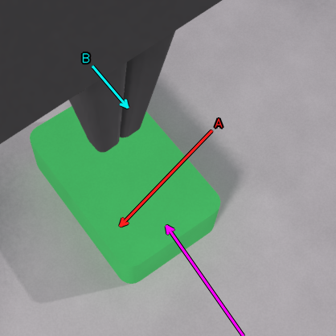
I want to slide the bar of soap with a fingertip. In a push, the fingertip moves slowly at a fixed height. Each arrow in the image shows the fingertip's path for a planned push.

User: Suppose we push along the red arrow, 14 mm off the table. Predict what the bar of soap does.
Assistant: It slides, and turns clockwise by about 45° (seen from above).
